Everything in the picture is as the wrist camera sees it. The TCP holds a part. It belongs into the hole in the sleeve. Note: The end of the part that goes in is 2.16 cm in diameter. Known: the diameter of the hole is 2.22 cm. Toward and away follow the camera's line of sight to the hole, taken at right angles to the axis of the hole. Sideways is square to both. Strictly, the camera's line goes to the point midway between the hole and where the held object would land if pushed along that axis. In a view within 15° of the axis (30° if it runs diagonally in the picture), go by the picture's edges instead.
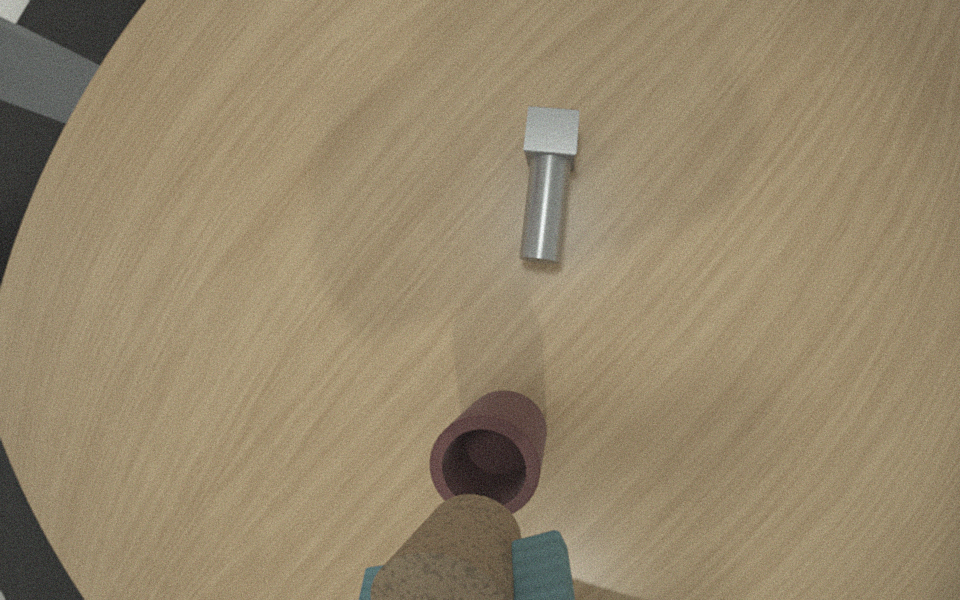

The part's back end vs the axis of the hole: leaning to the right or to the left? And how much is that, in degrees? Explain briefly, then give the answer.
Leading end at (473, 536)
20 mm back along its center line: (450, 587)
If it were straight, that would be at (450, 587)
The difference has a component of 0.0 px to the right
At about 5.84 px/mm, that's 0.0 / 5.84 = 0.0 mm
Its back end leans asin(0.0 / 20) = 0° that way
Final answer: 0 degrees
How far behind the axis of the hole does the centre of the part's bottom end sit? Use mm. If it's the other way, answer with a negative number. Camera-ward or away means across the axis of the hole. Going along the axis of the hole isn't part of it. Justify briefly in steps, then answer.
Leading end at (473, 536), hole at (483, 469)
Gap along the axis ≈ 25.2 mm
Pushed straight in, it lands at (492, 493)
Its miss has a component of 17.6 px away from the viewer
Scale that way ≈ 3.49 px/mm
Offset = 17.6 / 3.49 = 5.0 mm
Final answer: 5.0
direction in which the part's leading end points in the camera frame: [0.18, 0.04, 0.98]
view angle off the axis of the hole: 22 degrees
